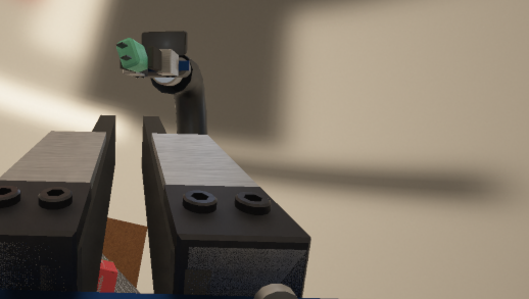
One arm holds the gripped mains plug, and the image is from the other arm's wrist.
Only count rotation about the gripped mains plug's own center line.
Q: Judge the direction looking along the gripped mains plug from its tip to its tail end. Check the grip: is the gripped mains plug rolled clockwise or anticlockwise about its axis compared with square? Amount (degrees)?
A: anticlockwise, 20°
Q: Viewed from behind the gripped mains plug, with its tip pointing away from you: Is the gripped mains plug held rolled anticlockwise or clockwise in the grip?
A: clockwise
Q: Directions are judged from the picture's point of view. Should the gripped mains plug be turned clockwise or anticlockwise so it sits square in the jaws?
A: clockwise
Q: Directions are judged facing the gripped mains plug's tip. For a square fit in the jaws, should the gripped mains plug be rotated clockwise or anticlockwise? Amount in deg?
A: clockwise, 20°
